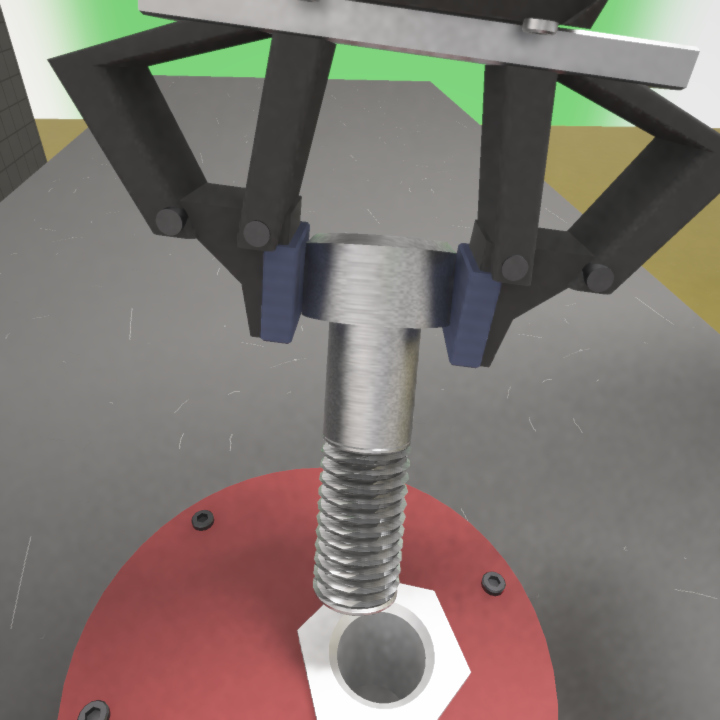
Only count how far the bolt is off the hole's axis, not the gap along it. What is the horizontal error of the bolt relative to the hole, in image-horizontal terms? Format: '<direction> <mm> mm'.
left 7 mm
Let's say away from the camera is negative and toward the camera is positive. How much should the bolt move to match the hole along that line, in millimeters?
+5 mm
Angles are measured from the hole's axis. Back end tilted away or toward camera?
away
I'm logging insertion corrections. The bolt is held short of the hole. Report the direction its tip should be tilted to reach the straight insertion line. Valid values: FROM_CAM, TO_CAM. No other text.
FROM_CAM
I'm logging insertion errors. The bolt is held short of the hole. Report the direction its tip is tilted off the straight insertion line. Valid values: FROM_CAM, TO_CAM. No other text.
TO_CAM
